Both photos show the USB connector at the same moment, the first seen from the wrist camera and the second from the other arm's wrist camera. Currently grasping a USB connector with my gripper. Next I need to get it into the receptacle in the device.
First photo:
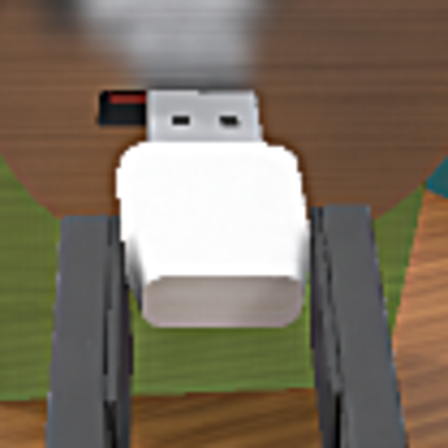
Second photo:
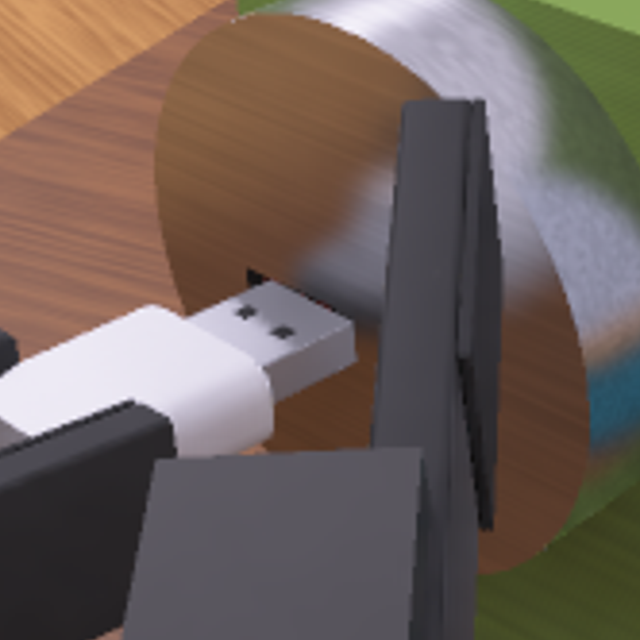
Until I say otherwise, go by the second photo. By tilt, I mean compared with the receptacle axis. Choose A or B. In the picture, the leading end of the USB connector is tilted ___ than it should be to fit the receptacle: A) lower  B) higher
A
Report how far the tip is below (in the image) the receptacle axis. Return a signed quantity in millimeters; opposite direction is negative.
1.8
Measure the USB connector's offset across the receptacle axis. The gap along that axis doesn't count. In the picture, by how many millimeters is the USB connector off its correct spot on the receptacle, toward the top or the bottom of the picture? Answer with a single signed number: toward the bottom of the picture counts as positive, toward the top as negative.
+1.8 mm
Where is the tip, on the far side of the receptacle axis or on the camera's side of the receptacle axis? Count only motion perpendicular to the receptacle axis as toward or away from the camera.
camera's side
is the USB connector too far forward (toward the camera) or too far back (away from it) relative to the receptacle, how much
too far forward, 4.8 mm
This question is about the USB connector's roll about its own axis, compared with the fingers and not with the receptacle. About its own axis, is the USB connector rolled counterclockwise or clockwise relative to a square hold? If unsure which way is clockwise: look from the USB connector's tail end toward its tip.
clockwise
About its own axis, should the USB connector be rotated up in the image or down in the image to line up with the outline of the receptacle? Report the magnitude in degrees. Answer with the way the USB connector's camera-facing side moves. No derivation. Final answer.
0°
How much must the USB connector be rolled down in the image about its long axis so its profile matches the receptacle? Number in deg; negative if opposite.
0
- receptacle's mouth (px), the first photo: (154, 109)
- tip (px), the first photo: (199, 106)
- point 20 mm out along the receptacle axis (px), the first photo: (173, 227)
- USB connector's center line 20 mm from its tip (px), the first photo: (213, 222)
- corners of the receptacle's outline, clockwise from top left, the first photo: (98, 91), (211, 90), (207, 126), (97, 127)
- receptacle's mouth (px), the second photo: (292, 310)
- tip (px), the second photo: (314, 319)
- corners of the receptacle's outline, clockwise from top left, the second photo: (245, 266), (335, 308), (340, 354), (251, 311)
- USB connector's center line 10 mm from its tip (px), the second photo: (229, 361)
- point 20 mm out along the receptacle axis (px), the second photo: (126, 400)
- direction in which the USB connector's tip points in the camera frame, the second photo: [0.64, -0.36, 0.67]
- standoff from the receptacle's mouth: 1.5 mm
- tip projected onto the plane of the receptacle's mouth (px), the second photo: (326, 313)
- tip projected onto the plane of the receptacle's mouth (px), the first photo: (198, 98)
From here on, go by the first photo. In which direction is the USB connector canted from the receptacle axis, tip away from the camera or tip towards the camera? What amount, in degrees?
2° away
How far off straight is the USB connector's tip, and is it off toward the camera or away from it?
2°, away from the camera
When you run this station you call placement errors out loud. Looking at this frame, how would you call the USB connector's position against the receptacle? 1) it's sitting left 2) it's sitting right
2
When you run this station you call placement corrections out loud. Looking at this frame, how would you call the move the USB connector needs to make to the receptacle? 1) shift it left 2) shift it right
1
